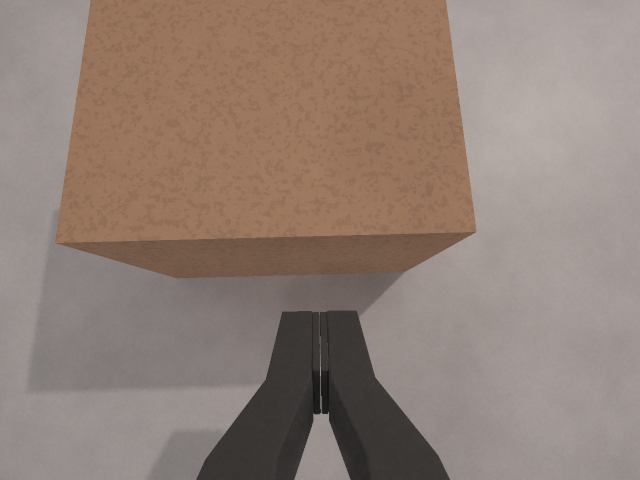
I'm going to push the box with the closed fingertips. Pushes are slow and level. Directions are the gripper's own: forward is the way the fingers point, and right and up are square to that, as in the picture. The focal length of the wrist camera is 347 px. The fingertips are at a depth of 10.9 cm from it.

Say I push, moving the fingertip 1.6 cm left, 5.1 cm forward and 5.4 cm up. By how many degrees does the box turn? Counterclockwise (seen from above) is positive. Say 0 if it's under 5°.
0
